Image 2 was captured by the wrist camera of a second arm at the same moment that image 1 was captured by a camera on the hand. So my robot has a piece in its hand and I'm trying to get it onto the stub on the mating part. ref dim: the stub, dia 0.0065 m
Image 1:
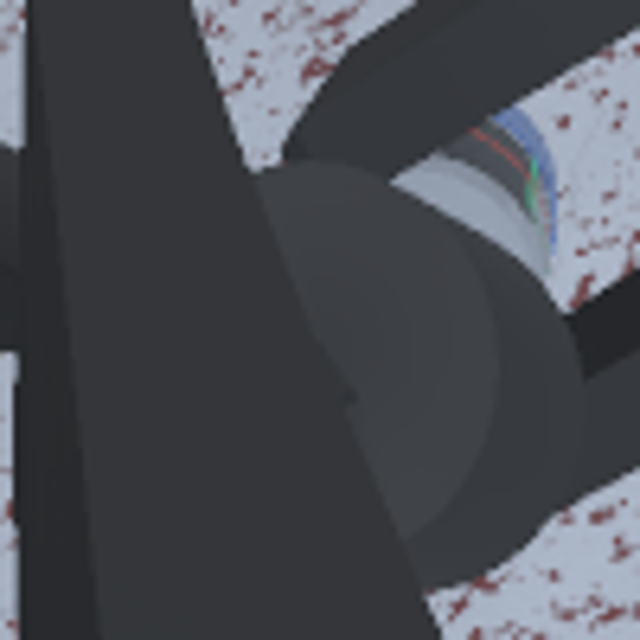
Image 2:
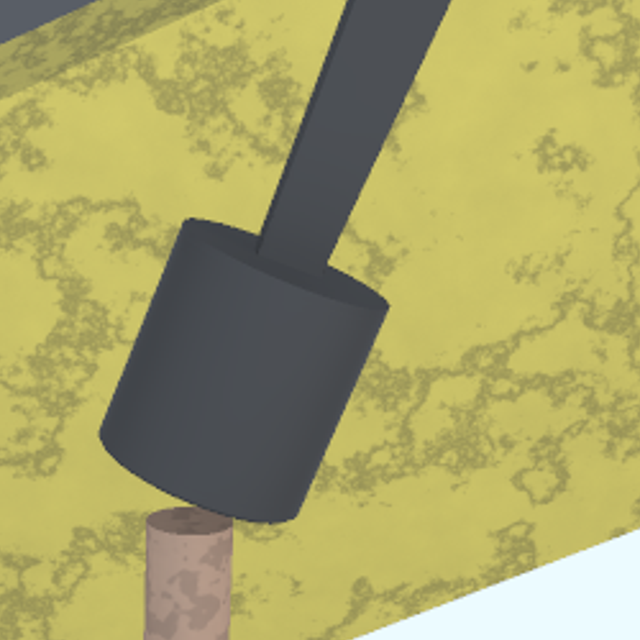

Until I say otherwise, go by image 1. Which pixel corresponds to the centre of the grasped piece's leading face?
(406, 403)
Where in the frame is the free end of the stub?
(390, 409)
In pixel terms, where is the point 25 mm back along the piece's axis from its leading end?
(248, 339)
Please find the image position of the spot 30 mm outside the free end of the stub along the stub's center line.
(350, 582)
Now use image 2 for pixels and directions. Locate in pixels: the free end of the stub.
(189, 520)
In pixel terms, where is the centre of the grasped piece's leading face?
(197, 474)
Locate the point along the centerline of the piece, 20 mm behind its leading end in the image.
(304, 220)
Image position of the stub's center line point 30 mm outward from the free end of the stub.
(201, 112)
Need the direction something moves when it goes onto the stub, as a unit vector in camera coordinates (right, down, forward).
[-0.03, 0.96, 0.29]
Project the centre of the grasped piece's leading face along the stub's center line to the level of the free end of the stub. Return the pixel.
(196, 527)
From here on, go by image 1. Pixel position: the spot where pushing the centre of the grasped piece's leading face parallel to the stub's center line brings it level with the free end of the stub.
(410, 383)
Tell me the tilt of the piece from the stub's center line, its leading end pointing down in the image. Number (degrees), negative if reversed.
17
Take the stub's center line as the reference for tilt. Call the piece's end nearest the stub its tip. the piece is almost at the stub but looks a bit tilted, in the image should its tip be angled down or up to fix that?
its tip should be angled up.
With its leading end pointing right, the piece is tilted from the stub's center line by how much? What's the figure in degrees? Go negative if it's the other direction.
11
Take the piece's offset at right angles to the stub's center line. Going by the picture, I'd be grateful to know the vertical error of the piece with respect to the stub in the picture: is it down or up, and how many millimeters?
Up, 1 mm
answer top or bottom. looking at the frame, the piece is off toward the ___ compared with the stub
top
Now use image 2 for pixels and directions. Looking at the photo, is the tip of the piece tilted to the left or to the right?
To the left.
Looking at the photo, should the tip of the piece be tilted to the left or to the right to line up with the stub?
To the right.
